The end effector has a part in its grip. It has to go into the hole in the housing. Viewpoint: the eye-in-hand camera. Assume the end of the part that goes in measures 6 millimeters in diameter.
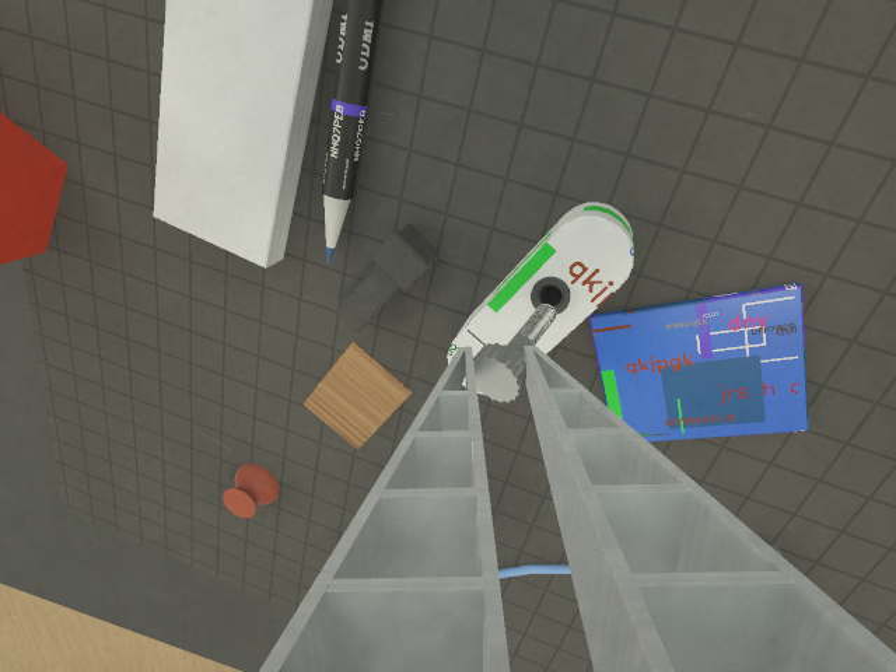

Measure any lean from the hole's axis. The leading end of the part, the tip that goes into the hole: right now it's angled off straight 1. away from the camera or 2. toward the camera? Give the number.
2

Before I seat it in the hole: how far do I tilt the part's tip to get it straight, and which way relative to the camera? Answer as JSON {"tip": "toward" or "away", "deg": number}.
{"tip": "away", "deg": 18.2}

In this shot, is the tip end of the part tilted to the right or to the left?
It's tilted to the right.

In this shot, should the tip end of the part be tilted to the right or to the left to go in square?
It should be tilted to the left.

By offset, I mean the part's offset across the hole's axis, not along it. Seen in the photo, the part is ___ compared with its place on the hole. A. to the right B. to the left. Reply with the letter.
A

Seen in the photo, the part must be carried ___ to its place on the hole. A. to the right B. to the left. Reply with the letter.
B
